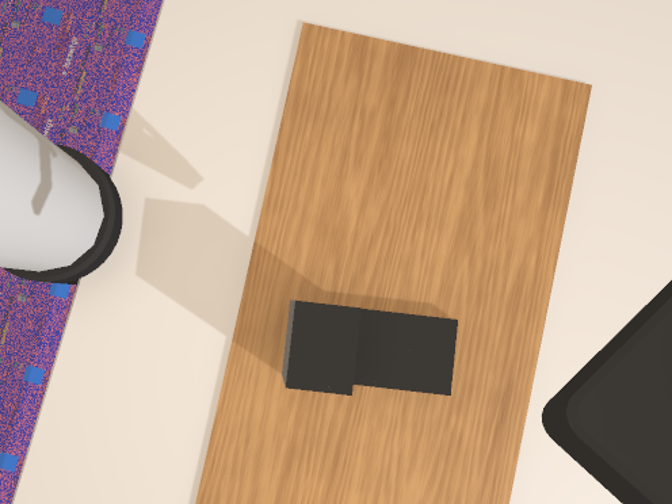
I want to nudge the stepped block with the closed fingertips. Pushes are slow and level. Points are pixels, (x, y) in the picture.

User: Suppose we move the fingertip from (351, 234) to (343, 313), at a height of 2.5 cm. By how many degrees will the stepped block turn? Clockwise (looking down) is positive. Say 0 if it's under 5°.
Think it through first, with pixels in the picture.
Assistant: In the picture, it goes mostly down.
The center of mass is at (338, 345).
The push's line passes through the center of mass.
Pushing down, through the center of mass, slides it with almost no turn.
Answer: 0
